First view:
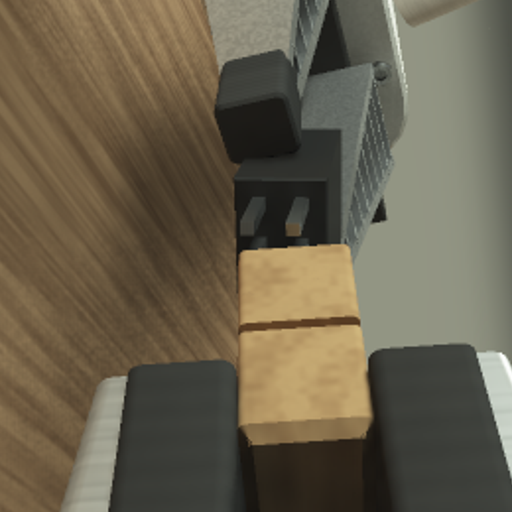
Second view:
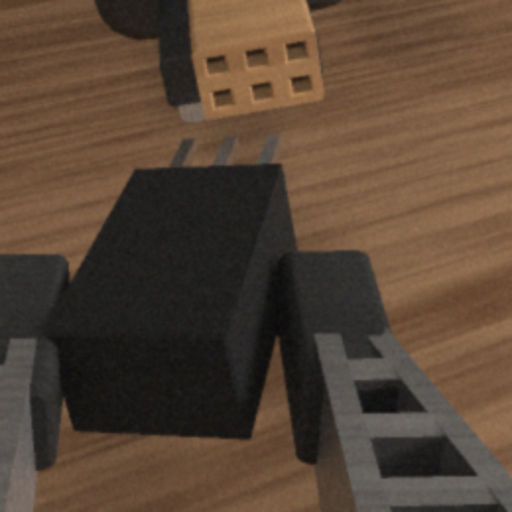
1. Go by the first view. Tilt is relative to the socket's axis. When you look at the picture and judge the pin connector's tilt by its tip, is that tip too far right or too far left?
The tip is too far left.
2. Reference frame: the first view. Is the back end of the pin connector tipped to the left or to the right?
right
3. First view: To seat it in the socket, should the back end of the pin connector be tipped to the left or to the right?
left
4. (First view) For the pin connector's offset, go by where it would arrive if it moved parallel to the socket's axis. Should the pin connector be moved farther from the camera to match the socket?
No
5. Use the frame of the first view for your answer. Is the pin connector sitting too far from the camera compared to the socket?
Yes
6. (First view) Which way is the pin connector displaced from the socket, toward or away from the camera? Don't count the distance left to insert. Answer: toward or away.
away
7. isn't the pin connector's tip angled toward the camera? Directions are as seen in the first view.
yes
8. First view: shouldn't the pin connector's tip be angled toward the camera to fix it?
no
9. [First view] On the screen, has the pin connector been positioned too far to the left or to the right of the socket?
It has been positioned too far to the left.
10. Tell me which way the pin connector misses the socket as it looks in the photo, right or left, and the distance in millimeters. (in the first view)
Left, 3 millimeters
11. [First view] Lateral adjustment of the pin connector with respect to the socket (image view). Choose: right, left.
Right
